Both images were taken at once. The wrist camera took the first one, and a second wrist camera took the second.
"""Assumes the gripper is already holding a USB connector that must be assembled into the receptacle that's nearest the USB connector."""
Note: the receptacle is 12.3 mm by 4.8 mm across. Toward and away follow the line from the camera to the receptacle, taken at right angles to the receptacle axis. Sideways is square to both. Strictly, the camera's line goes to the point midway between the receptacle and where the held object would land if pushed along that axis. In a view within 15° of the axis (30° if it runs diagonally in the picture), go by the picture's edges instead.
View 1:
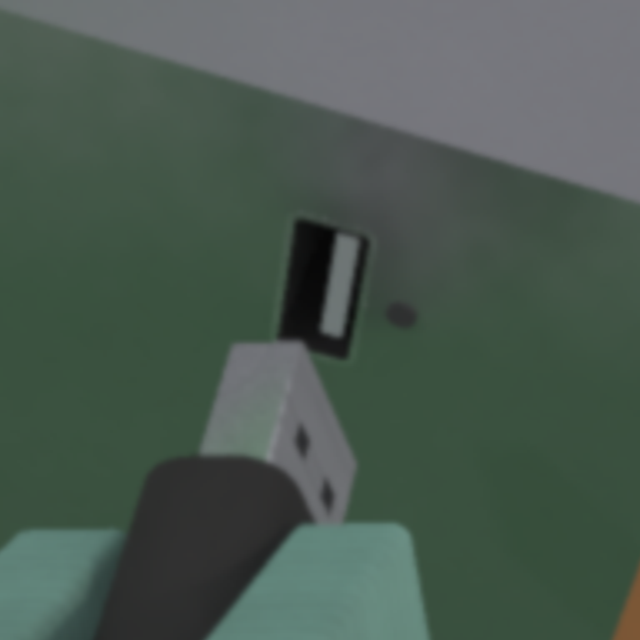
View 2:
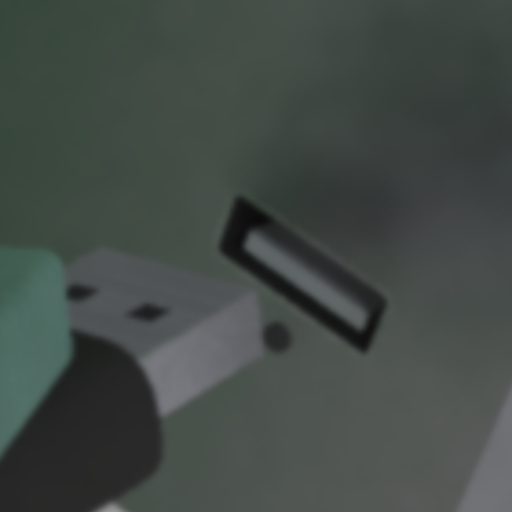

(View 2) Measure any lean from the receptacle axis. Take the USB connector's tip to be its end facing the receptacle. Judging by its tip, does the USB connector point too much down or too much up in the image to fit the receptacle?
up

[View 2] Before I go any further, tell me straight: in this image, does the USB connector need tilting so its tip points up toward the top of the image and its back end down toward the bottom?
No

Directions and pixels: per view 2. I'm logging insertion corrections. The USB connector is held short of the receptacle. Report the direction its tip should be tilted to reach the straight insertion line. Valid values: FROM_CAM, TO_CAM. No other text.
FROM_CAM

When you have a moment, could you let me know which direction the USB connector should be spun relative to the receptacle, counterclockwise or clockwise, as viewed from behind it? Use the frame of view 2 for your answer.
Clockwise

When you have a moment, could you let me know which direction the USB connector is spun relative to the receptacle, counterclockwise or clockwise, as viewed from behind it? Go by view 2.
Counterclockwise

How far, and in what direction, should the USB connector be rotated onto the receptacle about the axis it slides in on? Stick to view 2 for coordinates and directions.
23 degrees clockwise

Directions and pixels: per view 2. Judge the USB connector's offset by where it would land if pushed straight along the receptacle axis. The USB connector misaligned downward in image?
No

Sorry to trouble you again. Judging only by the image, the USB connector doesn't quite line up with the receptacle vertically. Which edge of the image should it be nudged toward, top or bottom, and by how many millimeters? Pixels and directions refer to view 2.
Bottom, 2 mm

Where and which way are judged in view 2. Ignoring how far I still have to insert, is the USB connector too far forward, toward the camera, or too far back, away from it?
It's too far back.
